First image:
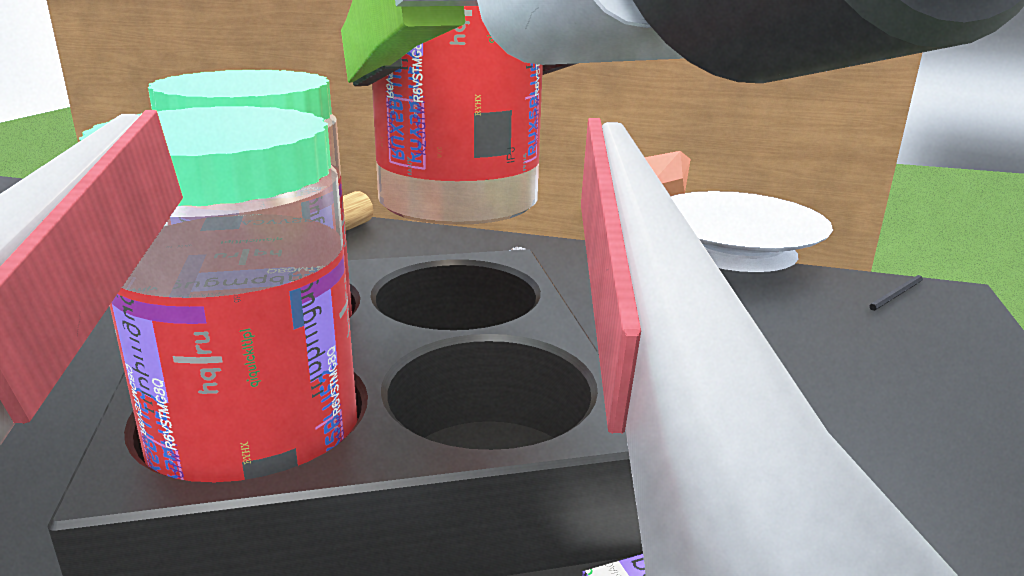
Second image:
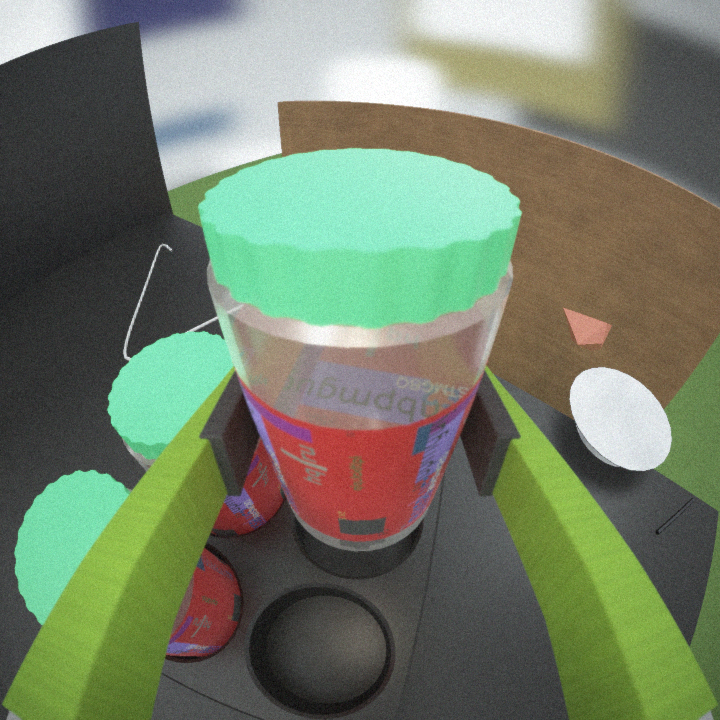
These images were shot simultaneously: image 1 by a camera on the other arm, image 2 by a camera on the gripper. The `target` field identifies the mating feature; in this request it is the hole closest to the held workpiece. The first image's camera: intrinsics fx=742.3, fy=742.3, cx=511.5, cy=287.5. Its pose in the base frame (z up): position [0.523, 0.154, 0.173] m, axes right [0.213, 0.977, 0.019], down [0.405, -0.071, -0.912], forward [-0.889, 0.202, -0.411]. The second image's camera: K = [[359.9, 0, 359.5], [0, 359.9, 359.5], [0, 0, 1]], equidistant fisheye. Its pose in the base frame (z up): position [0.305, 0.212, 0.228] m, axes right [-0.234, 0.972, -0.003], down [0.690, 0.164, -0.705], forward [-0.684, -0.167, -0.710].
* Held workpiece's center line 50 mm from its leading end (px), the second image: (360, 417)
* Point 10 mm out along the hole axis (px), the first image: (456, 269)
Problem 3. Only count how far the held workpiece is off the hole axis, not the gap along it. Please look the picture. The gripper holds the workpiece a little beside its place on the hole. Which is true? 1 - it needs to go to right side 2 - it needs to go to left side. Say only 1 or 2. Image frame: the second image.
2
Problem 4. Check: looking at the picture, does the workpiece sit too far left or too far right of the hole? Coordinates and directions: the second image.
Too far right
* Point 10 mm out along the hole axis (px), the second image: (356, 508)
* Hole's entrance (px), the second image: (357, 514)
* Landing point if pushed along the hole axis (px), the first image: (459, 290)
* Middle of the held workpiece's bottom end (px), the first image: (458, 199)
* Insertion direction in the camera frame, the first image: [-0.02, 0.91, 0.41]
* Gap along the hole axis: 40 mm
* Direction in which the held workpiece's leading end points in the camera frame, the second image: [0.00, 0.70, 0.71]
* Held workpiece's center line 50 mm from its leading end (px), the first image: (457, 72)
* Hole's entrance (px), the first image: (456, 291)
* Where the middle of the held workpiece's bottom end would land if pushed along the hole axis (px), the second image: (360, 513)
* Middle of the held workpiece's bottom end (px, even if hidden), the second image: (360, 483)
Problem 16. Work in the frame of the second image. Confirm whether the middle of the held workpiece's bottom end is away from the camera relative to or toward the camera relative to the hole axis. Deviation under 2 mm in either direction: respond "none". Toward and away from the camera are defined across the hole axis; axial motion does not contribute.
none
